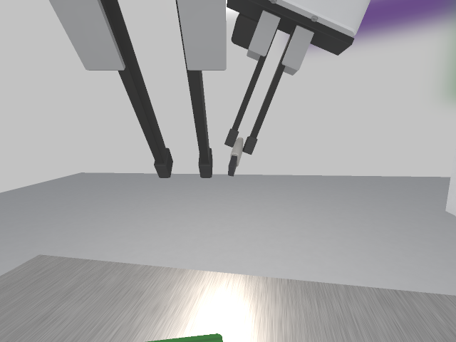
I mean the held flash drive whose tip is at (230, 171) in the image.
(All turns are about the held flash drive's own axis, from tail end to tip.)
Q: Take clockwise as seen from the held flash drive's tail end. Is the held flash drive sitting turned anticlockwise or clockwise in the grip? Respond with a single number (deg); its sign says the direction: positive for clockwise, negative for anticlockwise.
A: 15
